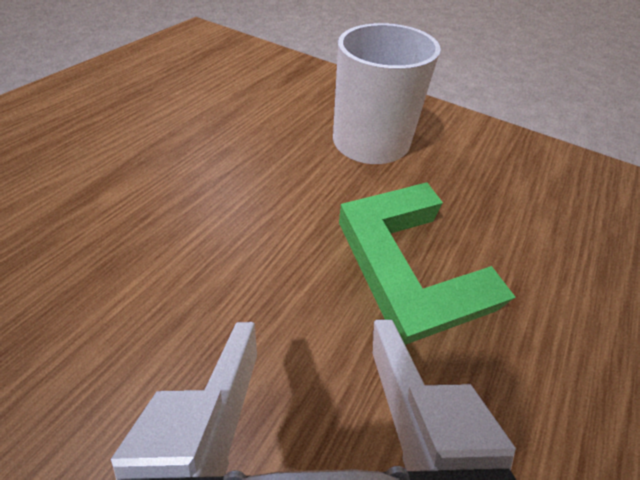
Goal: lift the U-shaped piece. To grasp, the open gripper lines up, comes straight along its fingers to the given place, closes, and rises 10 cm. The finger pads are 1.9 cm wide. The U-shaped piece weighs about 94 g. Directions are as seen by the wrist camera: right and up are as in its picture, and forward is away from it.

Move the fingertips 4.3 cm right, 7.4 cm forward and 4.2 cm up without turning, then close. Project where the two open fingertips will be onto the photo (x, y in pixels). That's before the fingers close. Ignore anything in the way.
(338, 245) and (414, 244)

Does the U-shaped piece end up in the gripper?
Yes.

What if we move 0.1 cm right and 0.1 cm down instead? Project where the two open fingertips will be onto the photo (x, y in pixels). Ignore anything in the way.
(259, 340) and (376, 338)

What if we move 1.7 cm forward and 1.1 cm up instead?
(263, 306) and (367, 305)

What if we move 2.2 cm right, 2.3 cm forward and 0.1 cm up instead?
(306, 322) and (406, 321)

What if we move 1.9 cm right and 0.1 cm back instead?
(297, 339) and (414, 337)

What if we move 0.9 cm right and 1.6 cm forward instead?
(280, 328) and (384, 326)

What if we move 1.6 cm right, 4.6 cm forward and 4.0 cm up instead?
(298, 249) and (386, 248)
